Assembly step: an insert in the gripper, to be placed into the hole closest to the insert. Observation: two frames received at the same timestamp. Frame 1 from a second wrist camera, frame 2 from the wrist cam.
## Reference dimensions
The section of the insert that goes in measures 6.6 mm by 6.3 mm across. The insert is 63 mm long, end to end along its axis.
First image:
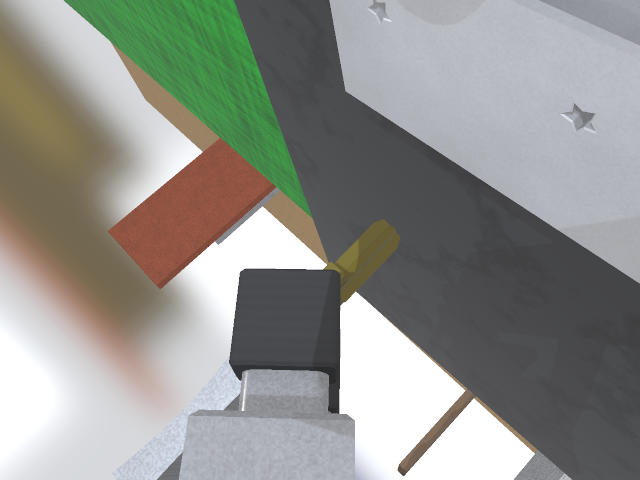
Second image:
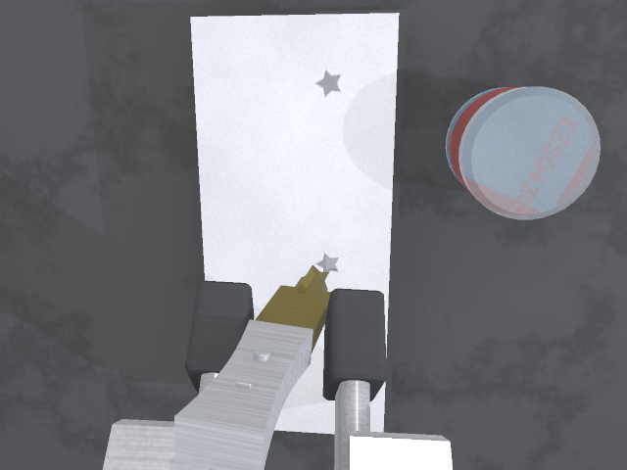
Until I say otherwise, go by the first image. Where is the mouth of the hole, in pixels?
[579, 119]
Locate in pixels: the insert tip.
[390, 227]
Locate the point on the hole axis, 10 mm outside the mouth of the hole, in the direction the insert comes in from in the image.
[547, 151]
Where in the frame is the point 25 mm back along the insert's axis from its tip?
[296, 325]
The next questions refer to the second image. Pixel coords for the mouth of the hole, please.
[327, 264]
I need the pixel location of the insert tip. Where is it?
[317, 276]
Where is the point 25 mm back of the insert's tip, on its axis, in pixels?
[292, 320]
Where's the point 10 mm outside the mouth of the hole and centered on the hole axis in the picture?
[325, 275]
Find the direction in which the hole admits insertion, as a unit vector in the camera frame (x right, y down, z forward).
[0.11, -0.26, 0.96]
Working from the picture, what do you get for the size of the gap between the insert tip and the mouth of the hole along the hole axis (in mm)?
42.2
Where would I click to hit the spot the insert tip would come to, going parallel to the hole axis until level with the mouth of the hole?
[331, 230]
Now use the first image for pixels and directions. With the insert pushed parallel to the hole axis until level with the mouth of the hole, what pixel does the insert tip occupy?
[533, 90]
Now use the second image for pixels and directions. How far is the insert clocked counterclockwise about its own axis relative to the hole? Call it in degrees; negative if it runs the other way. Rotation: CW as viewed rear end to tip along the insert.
-4
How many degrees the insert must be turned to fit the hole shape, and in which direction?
4° counterclockwise
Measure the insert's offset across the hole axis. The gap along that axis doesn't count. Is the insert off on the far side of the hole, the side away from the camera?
No
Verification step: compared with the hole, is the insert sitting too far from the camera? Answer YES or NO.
NO
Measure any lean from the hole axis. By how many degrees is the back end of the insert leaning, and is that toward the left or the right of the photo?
5°, toward the left.
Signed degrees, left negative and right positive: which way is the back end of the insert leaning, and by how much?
-5°
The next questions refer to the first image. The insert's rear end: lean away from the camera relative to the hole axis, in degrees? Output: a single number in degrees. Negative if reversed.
5
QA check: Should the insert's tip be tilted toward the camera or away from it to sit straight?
The tip should be tilted 5° away from the camera.
